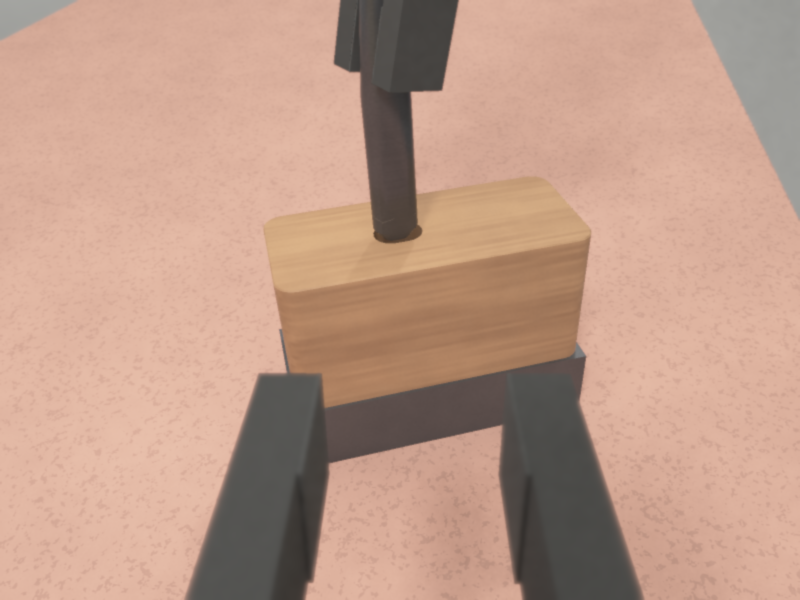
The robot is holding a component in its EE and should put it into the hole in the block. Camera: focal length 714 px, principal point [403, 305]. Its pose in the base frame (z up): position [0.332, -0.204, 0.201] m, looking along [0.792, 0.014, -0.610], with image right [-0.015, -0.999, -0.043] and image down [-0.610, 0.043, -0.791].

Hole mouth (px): [397, 232]
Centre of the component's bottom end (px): [396, 234]
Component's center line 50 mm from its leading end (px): [385, 86]
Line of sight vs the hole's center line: 58°
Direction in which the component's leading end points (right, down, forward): [0.06, 0.77, 0.64]
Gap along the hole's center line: 1.0 mm
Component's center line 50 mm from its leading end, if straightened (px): [387, 84]
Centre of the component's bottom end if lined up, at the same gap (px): [397, 229]
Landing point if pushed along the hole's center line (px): [396, 237]
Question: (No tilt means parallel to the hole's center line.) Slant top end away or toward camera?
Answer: away
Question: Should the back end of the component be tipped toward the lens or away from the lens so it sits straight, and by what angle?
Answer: Away from the lens, 2°
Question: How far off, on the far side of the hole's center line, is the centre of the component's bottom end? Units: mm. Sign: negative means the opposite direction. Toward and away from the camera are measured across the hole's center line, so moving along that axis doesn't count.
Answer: -2.8
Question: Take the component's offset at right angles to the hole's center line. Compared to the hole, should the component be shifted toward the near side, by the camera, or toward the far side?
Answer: Toward the far side, 2.8 mm.
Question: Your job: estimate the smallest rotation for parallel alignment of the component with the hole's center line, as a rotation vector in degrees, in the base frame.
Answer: [1, 2, 0]
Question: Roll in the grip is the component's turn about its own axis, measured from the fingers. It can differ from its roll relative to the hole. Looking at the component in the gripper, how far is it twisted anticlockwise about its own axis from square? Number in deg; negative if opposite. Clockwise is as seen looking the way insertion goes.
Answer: -22
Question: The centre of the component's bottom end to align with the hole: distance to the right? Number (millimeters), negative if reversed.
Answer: 0.6
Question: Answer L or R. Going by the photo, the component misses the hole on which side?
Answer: L
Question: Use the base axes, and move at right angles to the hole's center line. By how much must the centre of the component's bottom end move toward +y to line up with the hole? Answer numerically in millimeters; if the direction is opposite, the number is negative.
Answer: -0.6
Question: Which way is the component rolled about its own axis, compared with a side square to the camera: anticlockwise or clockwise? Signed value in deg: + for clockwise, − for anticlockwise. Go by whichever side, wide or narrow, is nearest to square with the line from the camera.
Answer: -11
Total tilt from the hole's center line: 2°
